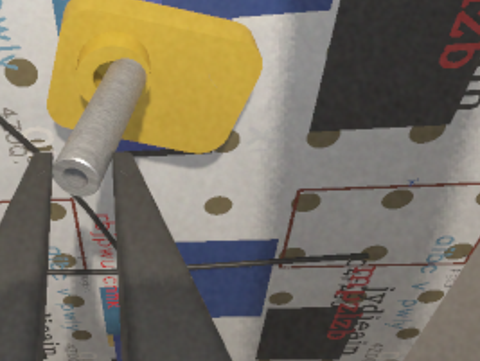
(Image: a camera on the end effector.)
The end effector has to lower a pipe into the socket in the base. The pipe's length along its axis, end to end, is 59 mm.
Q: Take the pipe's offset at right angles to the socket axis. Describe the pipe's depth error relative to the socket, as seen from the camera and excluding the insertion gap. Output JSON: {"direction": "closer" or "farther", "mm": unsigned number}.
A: {"direction": "closer", "mm": 4}
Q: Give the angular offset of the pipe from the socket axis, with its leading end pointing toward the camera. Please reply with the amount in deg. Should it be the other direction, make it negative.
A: -2
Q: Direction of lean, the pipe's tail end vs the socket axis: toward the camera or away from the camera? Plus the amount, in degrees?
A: 2° toward
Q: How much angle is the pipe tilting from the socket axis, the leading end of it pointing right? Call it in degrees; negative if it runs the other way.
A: 15
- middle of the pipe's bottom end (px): [127, 76]
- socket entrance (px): [113, 79]
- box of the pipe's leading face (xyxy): [107, 58, 146, 93]
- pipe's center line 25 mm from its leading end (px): [108, 113]
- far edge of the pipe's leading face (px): [126, 93]
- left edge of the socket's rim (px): [93, 79]
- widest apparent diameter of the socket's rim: 40 px
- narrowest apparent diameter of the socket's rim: 34 px
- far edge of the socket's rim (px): [113, 96]
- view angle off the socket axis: 33°
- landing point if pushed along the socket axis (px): [126, 70]
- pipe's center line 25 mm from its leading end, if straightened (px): [127, 116]
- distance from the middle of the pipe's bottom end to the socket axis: 7 mm
